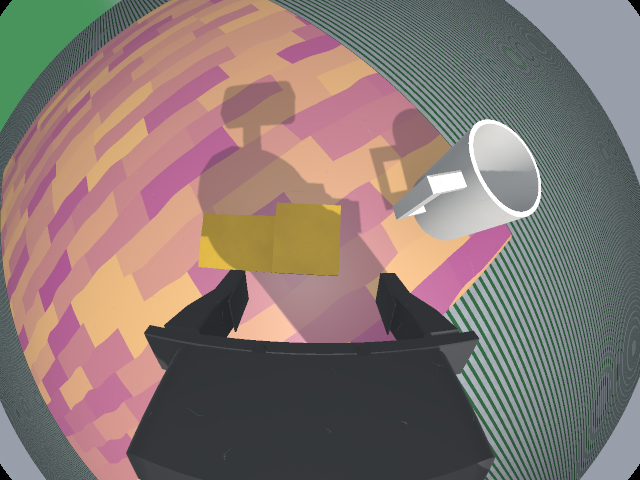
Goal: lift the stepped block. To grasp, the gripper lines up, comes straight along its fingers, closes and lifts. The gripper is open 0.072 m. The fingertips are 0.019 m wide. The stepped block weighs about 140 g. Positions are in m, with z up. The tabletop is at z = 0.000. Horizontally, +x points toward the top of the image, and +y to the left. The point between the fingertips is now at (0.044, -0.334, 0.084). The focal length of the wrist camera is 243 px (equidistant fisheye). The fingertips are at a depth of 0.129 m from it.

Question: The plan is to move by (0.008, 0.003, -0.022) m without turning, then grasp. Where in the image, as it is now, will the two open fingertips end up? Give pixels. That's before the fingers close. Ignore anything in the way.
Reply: (251, 271) and (363, 274)

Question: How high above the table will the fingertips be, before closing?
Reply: 0.062 m

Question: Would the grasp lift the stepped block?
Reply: No

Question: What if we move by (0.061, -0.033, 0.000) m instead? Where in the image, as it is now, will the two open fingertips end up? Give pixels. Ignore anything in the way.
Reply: (308, 179) and (424, 186)

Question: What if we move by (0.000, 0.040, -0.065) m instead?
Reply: (222, 280) and (307, 284)

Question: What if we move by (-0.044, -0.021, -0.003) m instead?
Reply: (286, 361) and (408, 357)

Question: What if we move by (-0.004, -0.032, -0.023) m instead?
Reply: (306, 291) and (414, 290)

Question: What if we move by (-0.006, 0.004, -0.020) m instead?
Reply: (250, 292) and (363, 295)

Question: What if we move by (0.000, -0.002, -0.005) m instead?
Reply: (253, 285) and (378, 287)

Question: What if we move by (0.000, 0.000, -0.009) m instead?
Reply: (250, 284) and (372, 287)
